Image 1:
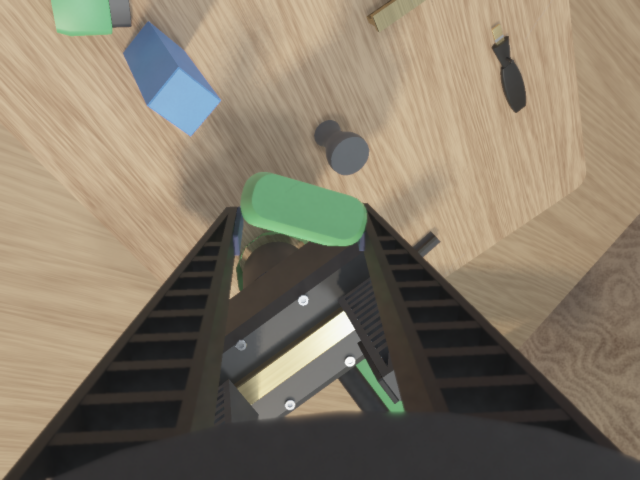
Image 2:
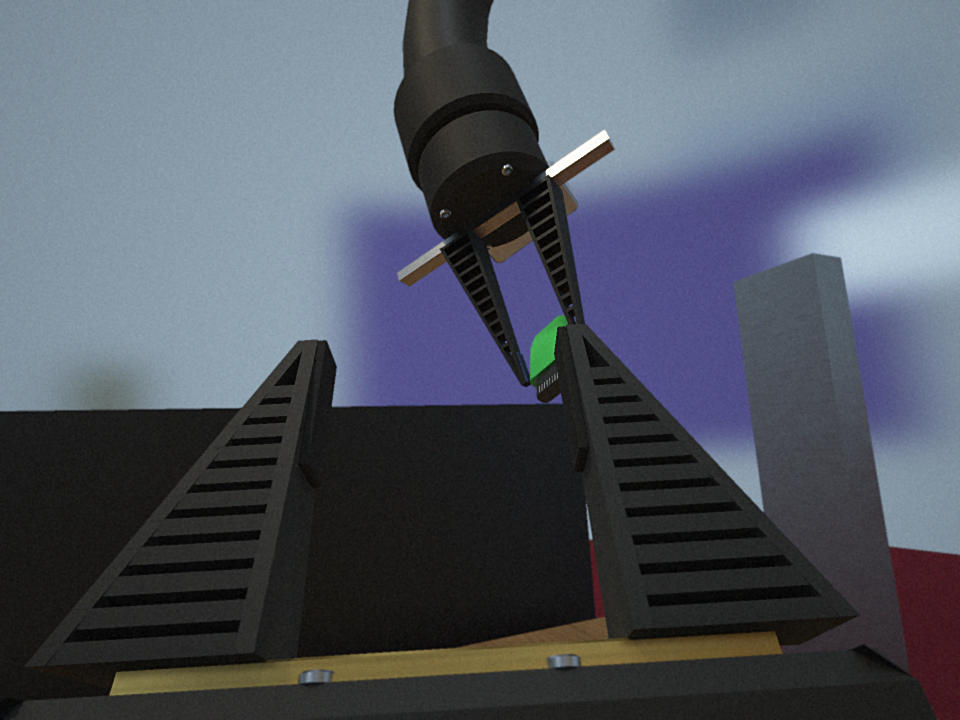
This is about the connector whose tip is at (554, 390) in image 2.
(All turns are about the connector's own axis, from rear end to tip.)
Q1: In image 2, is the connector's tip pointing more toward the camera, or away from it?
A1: toward
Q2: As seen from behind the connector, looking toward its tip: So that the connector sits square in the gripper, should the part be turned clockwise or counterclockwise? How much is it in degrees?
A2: counterclockwise, 17.0°
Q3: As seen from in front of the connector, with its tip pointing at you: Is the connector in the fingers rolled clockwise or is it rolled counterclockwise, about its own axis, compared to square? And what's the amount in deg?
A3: counterclockwise, 17.0°
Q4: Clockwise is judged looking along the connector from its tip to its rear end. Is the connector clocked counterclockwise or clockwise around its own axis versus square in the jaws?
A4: counterclockwise
